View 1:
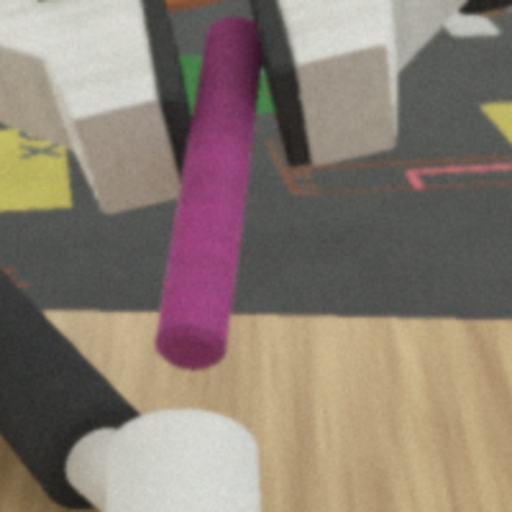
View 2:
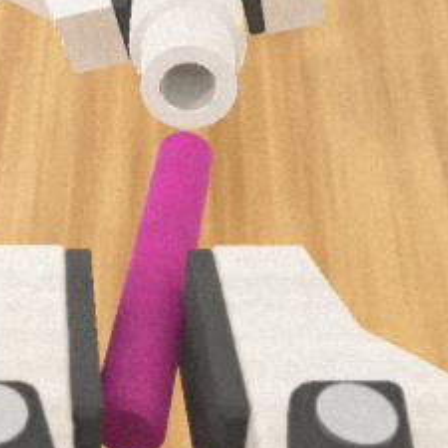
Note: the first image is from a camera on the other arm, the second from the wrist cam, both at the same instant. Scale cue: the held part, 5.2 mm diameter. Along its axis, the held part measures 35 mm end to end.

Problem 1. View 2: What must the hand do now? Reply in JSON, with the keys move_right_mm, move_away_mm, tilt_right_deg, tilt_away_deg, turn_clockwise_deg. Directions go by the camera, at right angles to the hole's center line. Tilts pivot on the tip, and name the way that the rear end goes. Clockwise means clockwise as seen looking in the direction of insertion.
{"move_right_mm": 0.4, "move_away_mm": -1.4, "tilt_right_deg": 7, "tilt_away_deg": 1, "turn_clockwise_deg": 0}
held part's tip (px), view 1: (189, 353)
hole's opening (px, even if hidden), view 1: (182, 453)
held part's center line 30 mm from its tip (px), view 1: (229, 75)
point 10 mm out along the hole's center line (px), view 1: (181, 338)
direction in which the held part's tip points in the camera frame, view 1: [-0.18, 0.78, -0.59]
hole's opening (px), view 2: (188, 87)
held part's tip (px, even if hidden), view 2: (186, 152)
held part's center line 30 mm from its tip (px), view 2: (137, 378)
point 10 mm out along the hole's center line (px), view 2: (190, 140)
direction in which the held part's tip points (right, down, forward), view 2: [0.22, -0.43, 0.87]
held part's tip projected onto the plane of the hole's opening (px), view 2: (184, 100)
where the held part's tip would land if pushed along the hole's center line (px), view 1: (190, 465)
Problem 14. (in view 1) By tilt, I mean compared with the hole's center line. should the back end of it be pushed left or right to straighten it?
left
